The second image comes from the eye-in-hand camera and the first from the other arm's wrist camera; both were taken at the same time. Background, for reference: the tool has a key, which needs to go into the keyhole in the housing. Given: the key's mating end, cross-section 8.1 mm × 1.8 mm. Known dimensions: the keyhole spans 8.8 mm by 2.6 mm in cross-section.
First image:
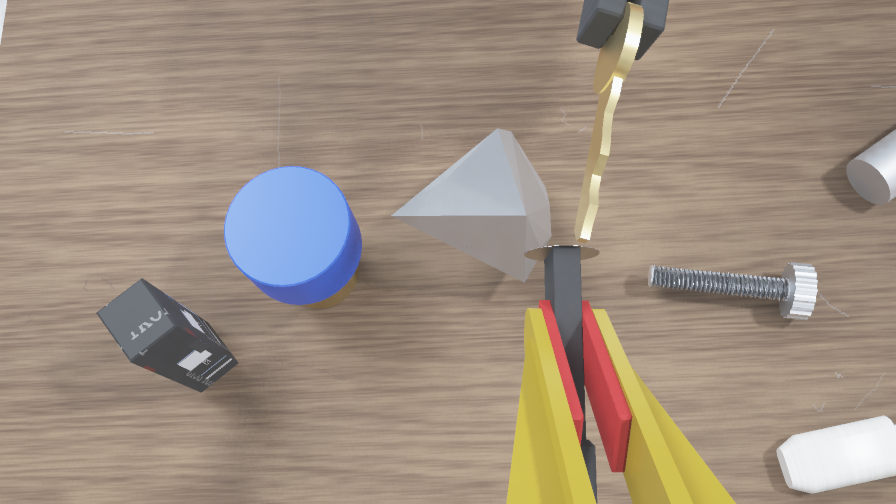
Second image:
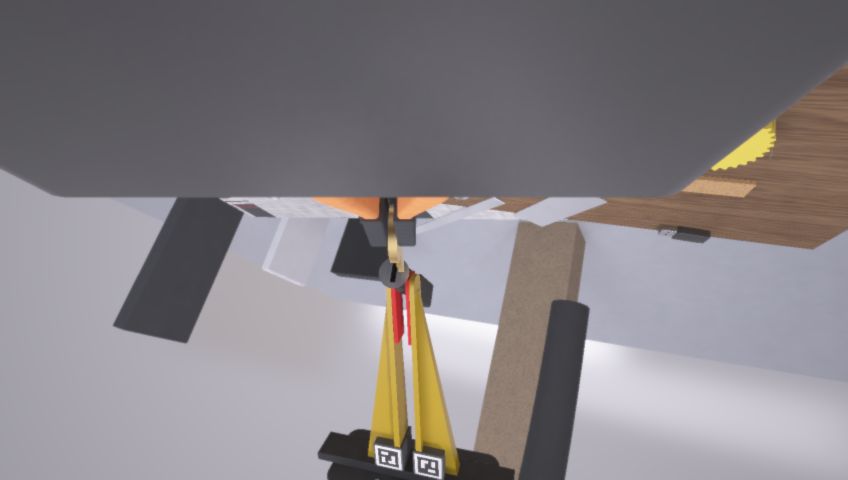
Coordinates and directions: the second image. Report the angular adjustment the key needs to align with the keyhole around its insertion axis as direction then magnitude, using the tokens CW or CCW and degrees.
CW 8
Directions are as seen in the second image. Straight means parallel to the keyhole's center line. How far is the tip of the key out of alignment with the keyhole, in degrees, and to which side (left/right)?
13 degrees, left
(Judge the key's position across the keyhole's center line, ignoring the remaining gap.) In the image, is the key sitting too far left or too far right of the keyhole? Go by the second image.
Right
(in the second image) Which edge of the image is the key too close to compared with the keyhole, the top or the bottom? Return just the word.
top
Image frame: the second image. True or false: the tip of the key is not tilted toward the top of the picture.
True
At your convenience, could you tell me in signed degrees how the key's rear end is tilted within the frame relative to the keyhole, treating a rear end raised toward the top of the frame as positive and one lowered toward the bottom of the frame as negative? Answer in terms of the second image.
+3°
